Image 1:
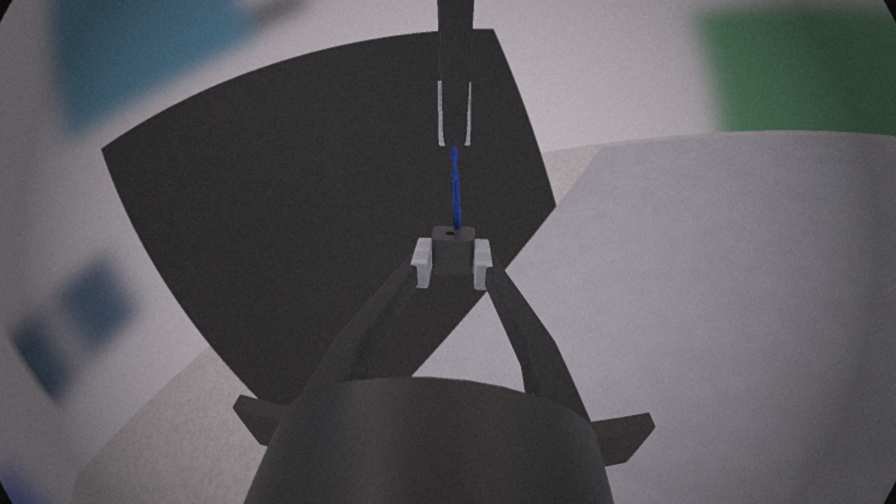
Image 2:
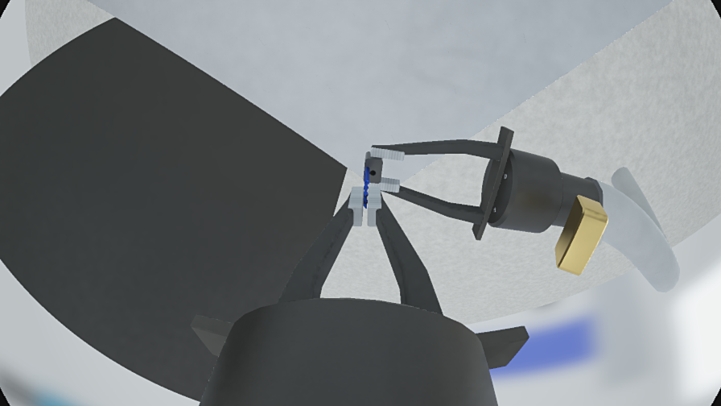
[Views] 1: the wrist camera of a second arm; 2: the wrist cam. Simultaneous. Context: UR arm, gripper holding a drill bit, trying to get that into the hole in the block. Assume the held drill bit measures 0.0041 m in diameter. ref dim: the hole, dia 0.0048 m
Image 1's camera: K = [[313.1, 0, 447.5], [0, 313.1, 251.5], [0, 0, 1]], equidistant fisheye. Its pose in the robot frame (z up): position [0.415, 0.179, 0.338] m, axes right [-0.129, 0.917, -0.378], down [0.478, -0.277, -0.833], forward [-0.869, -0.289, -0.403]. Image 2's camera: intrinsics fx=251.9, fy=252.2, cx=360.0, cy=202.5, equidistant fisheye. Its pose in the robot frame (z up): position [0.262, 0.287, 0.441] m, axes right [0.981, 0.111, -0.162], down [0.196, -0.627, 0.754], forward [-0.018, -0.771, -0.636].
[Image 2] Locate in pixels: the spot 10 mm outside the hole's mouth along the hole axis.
(372, 177)
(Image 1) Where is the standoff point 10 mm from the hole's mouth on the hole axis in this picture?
(450, 216)
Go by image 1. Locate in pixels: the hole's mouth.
(450, 233)
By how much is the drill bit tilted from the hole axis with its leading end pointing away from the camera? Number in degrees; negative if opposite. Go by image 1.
0
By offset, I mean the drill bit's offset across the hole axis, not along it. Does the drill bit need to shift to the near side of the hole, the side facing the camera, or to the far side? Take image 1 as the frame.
near
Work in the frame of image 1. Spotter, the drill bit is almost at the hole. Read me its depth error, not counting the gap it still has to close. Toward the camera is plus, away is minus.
-5.2 mm
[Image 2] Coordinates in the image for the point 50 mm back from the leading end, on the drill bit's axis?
(365, 196)
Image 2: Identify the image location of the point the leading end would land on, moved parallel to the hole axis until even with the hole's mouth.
(367, 168)
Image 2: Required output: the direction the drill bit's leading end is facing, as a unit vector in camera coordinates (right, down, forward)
[0.04, -0.51, 0.86]
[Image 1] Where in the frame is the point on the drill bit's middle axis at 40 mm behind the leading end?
(453, 157)
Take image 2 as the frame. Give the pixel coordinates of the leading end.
(367, 168)
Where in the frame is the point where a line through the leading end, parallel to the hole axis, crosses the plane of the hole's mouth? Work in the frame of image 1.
(457, 228)
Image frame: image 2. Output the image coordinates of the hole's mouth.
(372, 173)
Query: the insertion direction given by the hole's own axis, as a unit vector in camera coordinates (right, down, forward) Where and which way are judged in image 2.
[0.05, -0.47, 0.88]
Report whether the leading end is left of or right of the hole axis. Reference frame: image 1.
Right
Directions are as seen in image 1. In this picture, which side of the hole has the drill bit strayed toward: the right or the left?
It has strayed toward the right.
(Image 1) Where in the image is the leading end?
(457, 228)
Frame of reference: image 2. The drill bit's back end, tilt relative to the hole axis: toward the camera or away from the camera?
Away
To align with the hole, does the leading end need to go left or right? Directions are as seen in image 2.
Right
